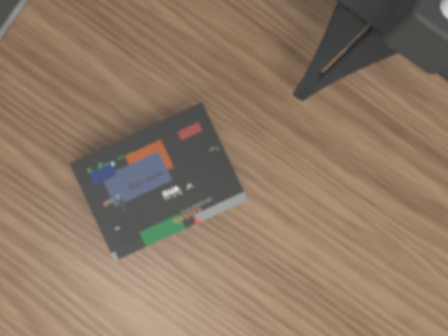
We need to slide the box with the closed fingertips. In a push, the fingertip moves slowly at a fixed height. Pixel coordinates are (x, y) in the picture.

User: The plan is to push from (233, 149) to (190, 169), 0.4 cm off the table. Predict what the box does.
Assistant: It slides along with almost no turn.
